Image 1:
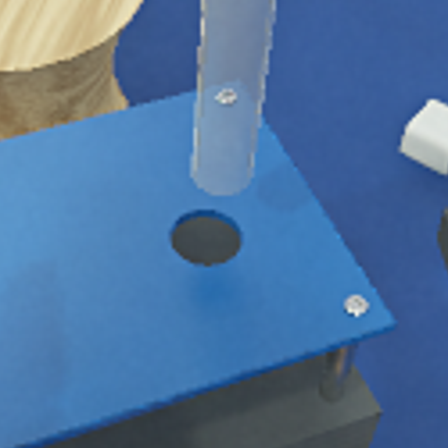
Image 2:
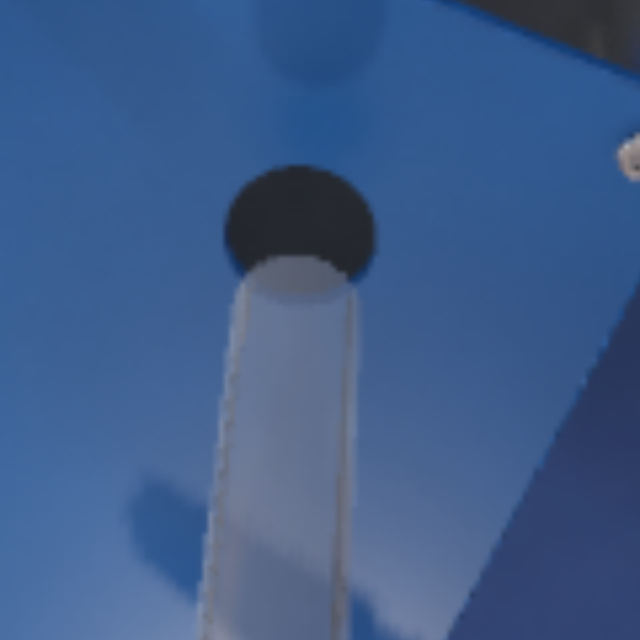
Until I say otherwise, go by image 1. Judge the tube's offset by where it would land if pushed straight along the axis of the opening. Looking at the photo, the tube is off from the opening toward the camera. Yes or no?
No

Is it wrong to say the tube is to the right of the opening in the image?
No
